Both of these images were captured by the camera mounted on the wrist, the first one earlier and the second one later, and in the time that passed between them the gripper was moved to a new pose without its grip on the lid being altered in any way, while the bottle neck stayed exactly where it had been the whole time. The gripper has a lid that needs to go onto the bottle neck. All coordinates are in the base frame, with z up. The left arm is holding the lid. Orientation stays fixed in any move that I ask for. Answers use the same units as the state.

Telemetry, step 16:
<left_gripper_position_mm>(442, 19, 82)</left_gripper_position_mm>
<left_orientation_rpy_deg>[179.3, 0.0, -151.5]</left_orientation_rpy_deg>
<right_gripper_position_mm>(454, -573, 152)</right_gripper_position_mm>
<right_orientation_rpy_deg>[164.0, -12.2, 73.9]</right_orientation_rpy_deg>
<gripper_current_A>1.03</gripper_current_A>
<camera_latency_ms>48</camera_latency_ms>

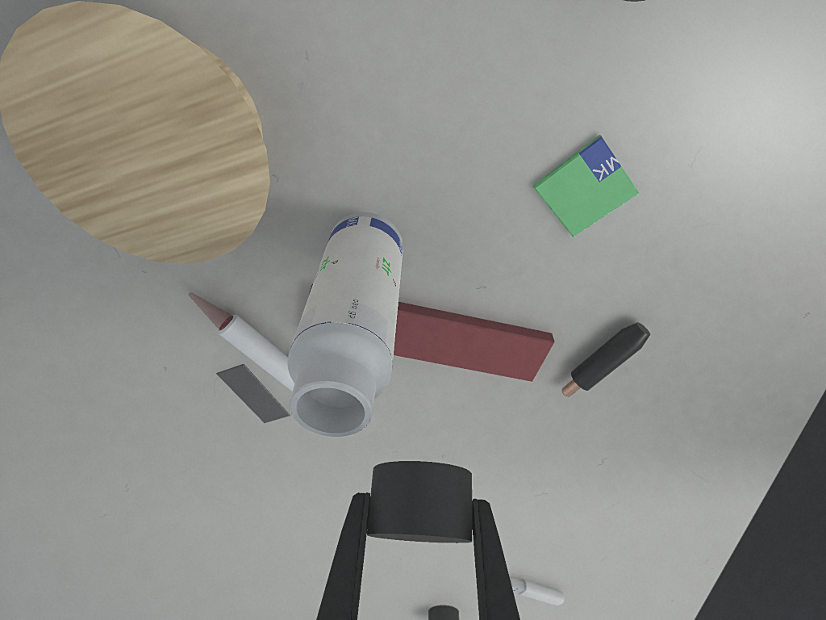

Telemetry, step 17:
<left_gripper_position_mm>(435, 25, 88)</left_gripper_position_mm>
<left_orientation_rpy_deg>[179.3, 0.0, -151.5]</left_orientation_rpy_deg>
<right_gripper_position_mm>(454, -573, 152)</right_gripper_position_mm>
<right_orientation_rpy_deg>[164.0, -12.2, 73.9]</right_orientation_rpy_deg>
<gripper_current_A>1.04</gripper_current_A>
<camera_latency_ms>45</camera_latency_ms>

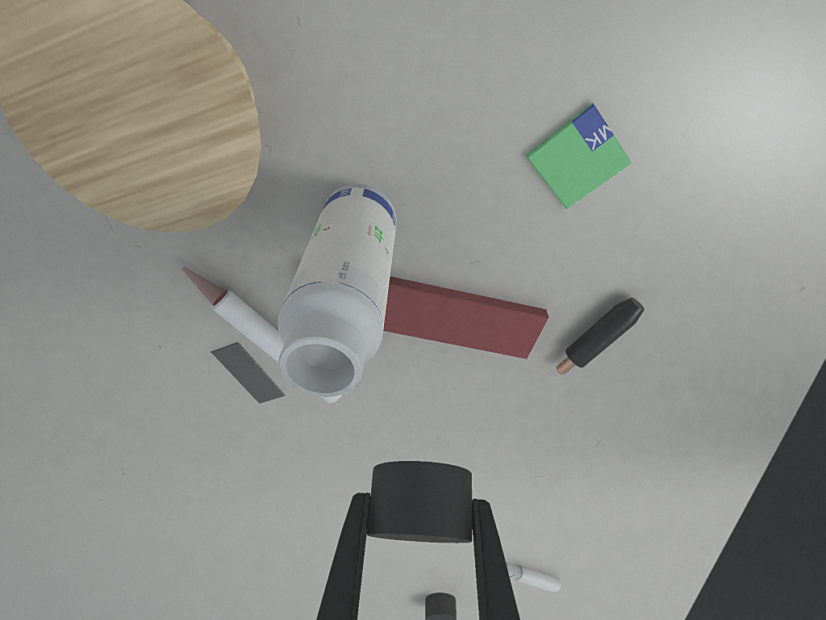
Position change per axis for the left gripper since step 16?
(-7, 6, 6)

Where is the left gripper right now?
(435, 25, 88)

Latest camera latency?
45 ms

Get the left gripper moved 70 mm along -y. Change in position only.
(0, -70, 0)

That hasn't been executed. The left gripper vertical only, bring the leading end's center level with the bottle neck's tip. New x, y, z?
(435, 25, 76)
